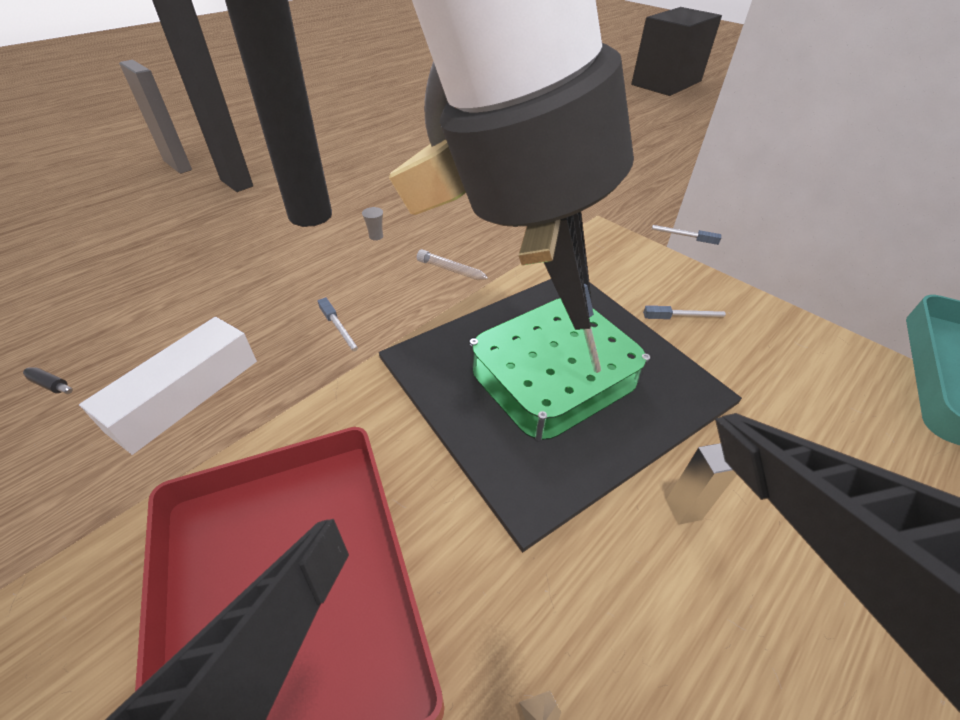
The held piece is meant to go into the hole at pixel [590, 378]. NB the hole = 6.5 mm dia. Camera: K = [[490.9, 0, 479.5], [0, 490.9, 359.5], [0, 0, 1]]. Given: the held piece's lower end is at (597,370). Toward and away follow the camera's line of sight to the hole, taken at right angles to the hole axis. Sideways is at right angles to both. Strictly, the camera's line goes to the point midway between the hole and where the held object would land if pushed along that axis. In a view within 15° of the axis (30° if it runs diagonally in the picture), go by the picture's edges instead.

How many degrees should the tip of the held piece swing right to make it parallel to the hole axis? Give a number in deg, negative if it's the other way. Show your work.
Tip at (597,370)
30 mm back along its center line: (589,337)
If it were straight, that would be at (607,337)
The difference has a component of 17.1 px left
At about 1.68 px/mm, that's 17.1 / 1.68 = 10.2 mm
Its back end leans asin(10.2 / 30) = 20° that way, so its tip points right
Final answer: -20
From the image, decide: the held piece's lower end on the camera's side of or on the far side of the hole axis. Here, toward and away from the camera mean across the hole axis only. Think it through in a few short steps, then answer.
Tip at (597,370), hole at (590,378)
Gap along the axis ≈ 18.0 mm
Pushed straight in, it lands at (592,388)
Its miss has a component of 9.5 px towards the camera
Scale that way ≈ 1.07 px/mm
Offset = 9.5 / 1.07 = 8.9 mm
Final answer: camera's side
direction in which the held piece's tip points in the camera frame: [0.32, 0.69, 0.65]
